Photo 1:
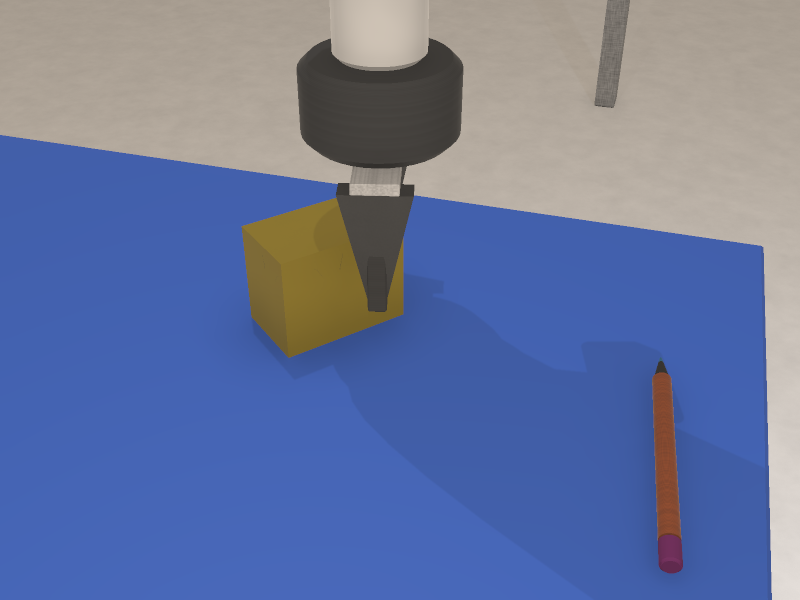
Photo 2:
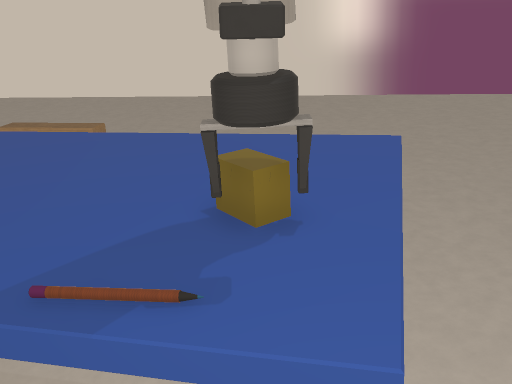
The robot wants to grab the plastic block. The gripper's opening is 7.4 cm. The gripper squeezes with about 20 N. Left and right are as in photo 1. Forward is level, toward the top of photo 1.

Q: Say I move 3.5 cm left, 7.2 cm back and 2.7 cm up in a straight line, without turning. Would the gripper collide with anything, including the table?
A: Yes
